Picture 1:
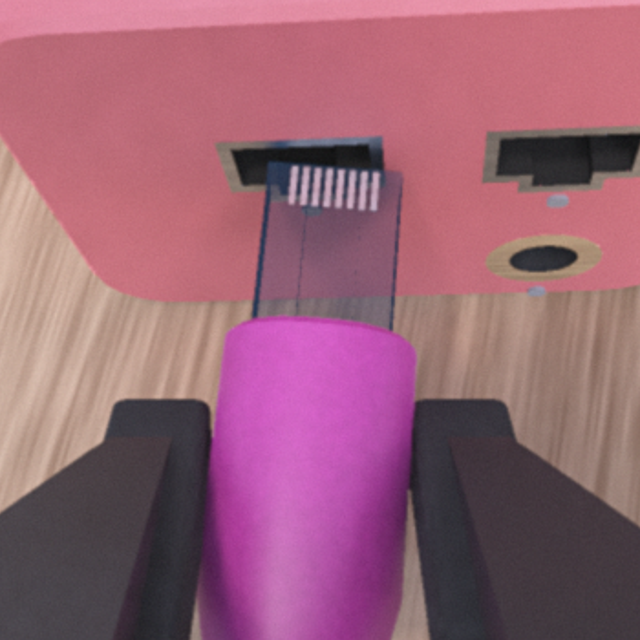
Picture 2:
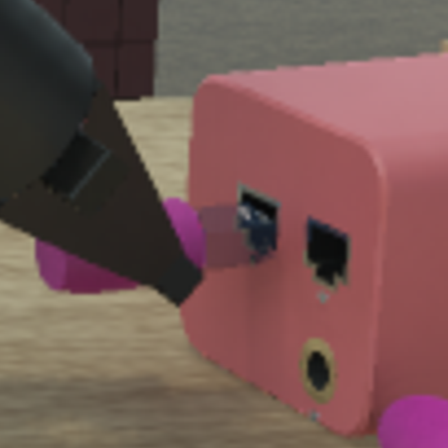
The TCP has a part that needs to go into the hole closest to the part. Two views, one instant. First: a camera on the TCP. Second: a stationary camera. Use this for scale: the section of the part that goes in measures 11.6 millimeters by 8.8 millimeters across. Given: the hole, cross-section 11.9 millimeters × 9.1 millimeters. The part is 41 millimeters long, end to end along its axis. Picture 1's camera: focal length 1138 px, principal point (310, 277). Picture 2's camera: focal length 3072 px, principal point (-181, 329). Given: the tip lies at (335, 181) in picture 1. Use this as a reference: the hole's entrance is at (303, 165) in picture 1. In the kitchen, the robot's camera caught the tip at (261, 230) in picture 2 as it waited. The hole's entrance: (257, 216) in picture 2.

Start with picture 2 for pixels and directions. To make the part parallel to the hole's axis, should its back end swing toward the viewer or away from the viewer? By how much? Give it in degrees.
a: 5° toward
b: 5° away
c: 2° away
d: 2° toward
a
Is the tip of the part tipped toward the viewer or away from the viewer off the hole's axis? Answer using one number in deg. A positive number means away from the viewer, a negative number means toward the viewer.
-5
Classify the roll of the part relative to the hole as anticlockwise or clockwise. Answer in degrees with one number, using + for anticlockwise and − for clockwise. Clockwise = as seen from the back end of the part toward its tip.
-5
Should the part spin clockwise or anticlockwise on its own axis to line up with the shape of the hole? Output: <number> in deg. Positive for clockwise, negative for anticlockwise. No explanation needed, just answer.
-5
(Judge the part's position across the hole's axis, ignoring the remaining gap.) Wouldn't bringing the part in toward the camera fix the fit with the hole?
No
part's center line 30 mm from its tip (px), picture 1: (304, 522)
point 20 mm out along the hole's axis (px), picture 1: (300, 383)
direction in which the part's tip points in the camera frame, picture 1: [0.09, -0.93, 0.35]
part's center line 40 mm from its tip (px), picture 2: (57, 255)
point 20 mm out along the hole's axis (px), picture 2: (161, 227)
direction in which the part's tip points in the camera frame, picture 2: [0.94, -0.12, 0.31]
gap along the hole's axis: 0.7 mm
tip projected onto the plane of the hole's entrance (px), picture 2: (264, 229)
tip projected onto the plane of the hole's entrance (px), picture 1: (335, 173)
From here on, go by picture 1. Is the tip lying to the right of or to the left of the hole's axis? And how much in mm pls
right, 2.8 mm
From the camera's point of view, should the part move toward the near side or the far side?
Toward the near side.
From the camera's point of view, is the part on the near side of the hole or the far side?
The far side.
